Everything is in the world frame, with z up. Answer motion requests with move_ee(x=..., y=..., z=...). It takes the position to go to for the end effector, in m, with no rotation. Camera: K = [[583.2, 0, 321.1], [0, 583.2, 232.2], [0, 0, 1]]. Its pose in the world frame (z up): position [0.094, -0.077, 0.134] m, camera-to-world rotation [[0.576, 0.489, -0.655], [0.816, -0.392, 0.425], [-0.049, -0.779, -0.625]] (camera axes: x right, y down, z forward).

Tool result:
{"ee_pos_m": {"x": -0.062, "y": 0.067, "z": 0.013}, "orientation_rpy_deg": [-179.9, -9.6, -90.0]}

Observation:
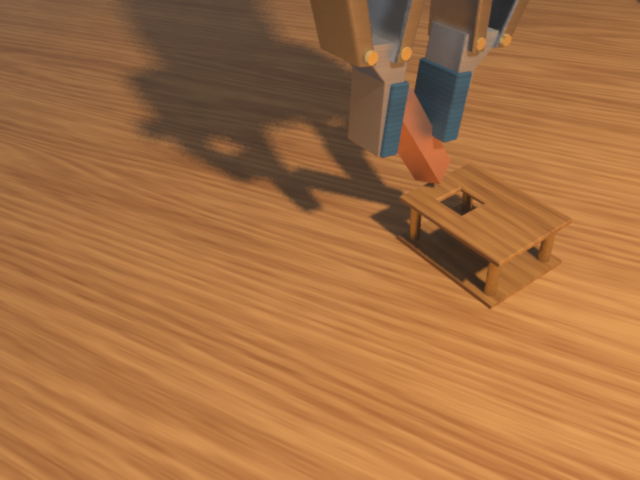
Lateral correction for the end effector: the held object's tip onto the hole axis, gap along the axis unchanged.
move_ee(x=-0.043, y=0.067, z=0.013)
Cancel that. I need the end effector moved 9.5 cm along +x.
move_ee(x=0.033, y=0.067, z=0.013)
